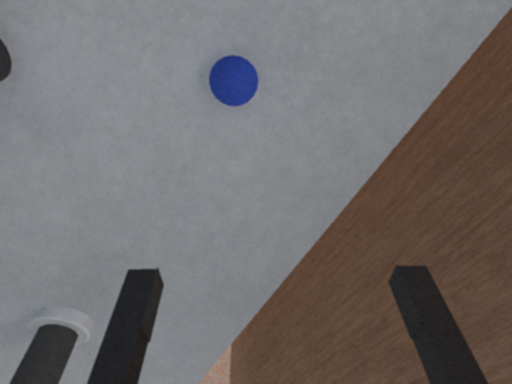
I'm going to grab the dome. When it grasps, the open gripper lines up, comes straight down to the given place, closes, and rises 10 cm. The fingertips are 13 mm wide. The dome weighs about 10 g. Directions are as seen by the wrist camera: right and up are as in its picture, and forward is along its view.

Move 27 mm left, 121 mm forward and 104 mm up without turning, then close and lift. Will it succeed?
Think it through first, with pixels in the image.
Open fingertips: (173, 109) and (295, 108)
Their height above the table: 12 mm
Way in: clear.
The fingers overlap it by 4 mm from their tips.
They meet a corner or a slope.
That's too steep for friction to hold.
Answer: No
